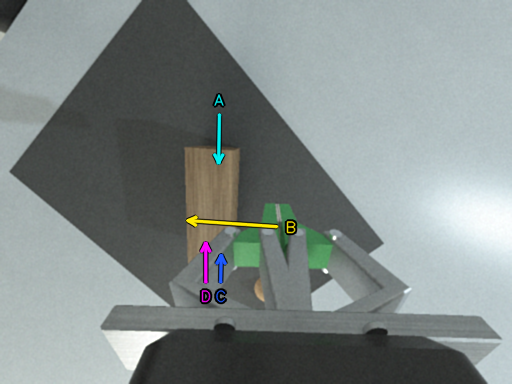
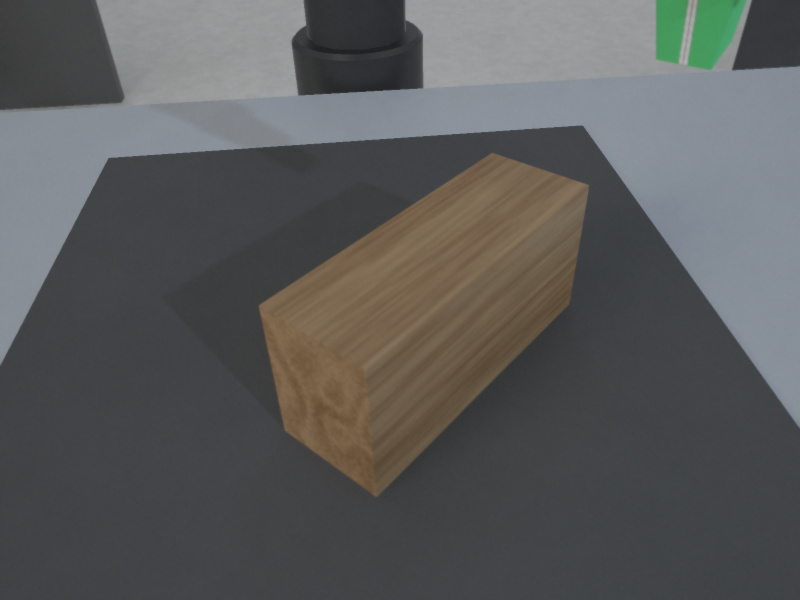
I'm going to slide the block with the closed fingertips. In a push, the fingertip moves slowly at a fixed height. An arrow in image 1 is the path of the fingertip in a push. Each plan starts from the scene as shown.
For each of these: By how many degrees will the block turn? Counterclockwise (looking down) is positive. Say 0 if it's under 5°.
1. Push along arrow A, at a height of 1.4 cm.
0
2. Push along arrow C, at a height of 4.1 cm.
0
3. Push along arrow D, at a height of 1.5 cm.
0
